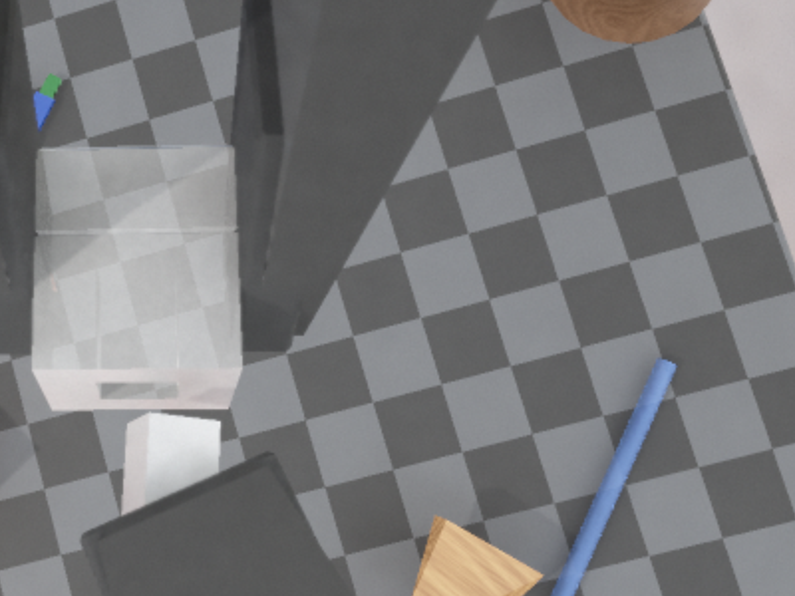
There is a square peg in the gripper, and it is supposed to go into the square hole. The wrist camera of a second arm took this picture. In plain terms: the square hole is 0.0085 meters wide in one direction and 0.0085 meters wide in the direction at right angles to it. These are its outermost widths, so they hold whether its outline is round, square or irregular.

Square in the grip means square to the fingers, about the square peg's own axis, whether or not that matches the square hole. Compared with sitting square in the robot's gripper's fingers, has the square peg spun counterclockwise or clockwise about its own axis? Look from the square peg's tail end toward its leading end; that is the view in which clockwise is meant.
clockwise
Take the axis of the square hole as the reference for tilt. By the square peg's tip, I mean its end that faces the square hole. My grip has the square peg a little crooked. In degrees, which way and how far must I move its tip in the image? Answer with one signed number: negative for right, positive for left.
4°
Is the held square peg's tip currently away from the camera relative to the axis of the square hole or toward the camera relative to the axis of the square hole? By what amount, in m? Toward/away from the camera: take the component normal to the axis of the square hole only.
toward, 0.003 m
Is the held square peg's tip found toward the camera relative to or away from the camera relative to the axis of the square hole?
toward
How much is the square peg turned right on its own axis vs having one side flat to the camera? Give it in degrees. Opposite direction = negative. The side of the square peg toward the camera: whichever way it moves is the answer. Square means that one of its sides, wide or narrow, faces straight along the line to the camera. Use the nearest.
19
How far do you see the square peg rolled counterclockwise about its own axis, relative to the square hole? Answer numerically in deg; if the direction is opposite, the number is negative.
-19
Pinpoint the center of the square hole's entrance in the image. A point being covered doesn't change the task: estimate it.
(138, 390)
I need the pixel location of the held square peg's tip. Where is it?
(172, 422)
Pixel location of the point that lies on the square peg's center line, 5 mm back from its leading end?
(170, 471)
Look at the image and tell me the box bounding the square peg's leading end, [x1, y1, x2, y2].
[127, 412, 220, 431]
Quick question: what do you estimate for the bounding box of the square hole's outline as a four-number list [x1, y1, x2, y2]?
[96, 381, 179, 399]
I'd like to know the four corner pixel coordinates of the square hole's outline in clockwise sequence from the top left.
(96, 382), (179, 381), (177, 398), (100, 399)
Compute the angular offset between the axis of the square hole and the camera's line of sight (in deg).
78°
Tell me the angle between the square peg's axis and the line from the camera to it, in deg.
80°
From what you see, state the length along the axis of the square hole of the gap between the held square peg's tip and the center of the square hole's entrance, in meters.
0.004 m
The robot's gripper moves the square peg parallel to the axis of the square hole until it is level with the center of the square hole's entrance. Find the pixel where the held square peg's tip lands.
(171, 385)
